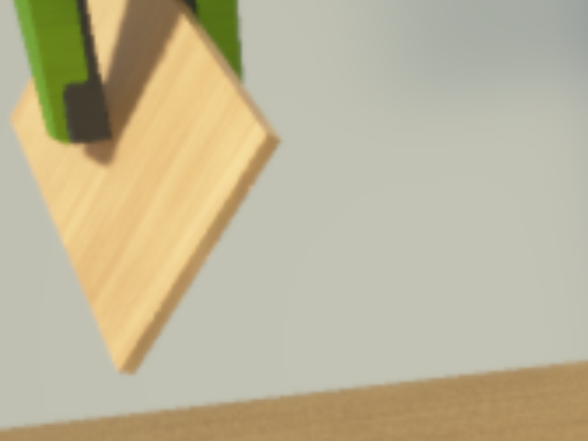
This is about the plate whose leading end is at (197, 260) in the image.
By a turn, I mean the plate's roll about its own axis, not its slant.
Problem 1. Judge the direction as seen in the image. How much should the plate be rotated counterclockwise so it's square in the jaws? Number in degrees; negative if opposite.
31
